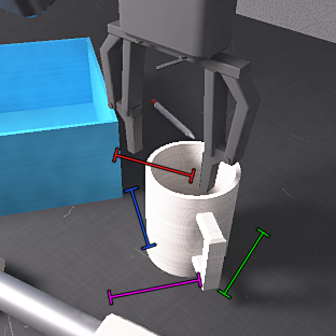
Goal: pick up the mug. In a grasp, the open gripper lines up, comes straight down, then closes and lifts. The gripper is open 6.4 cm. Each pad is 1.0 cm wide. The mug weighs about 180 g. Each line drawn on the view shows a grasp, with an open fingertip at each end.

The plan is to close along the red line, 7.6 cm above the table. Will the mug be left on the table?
No.
